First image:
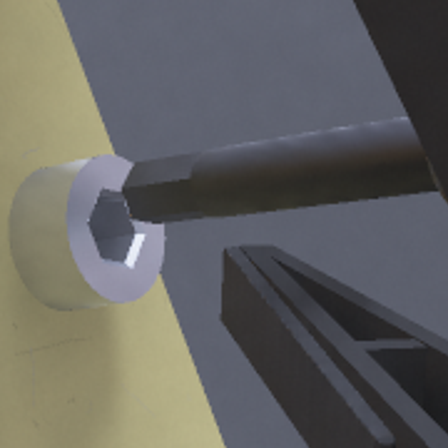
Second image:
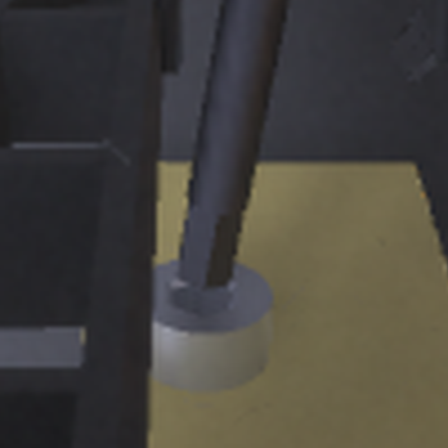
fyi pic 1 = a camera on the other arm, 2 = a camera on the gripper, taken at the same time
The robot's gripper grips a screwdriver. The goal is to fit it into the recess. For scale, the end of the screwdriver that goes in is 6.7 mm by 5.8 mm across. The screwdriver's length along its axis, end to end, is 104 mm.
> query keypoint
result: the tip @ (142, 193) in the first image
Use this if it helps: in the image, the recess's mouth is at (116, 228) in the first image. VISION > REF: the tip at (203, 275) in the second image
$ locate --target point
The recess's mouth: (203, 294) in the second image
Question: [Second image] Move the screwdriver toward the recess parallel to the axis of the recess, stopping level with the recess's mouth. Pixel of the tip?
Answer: (201, 309)

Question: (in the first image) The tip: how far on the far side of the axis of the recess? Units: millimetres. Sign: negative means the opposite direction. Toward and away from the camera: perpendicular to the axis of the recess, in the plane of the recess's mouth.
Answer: -0.5

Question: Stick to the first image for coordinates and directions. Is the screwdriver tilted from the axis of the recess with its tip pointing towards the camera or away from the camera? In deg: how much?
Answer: away, 7 degrees

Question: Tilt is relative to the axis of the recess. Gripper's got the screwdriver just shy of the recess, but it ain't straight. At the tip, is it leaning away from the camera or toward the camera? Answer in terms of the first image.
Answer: Away

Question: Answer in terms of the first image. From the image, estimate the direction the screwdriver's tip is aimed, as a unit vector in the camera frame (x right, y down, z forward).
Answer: [-0.58, 0.05, 0.81]

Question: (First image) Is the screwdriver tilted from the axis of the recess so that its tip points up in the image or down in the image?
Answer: up

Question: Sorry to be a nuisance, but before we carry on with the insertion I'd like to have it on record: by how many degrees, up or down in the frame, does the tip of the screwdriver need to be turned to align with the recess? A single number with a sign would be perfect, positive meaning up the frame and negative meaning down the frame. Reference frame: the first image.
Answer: -2°

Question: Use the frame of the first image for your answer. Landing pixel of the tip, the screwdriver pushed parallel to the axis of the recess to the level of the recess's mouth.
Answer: (108, 200)

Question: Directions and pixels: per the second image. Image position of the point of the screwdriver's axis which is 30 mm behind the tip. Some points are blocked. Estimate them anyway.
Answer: (250, 28)

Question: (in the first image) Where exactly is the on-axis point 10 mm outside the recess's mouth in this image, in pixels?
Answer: (194, 214)

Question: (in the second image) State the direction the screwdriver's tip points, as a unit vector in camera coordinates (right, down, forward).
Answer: [-0.18, 0.94, 0.29]

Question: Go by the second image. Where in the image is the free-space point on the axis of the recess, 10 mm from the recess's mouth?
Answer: (206, 218)

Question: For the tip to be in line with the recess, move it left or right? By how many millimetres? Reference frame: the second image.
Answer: right, 0.2 mm
